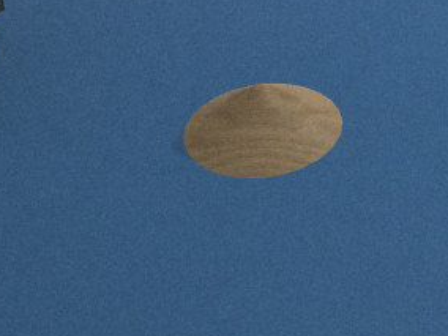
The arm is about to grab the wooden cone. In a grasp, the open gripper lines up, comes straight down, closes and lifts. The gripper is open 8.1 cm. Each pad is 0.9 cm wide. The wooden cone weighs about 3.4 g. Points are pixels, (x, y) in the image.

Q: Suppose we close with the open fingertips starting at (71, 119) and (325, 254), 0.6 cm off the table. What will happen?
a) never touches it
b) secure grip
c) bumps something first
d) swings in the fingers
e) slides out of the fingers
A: a
